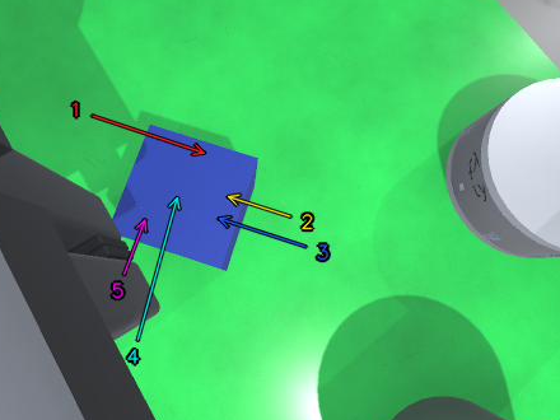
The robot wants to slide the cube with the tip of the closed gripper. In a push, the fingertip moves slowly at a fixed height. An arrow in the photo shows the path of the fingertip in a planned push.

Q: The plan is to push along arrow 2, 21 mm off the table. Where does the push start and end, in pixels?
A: From [290, 216] to [228, 196]

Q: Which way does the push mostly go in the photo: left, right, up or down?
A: left

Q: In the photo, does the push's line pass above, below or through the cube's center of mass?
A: Above it

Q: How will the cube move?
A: It slides, and turns counterclockwise by about 25° (seen from above).
